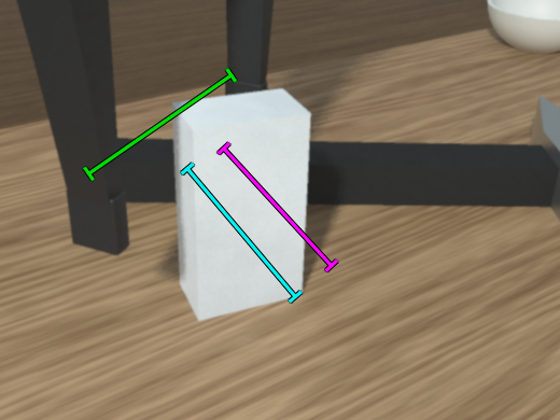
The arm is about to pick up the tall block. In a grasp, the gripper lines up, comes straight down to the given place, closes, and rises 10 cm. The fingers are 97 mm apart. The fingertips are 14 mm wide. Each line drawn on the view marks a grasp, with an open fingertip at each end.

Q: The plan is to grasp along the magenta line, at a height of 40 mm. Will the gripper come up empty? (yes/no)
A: no
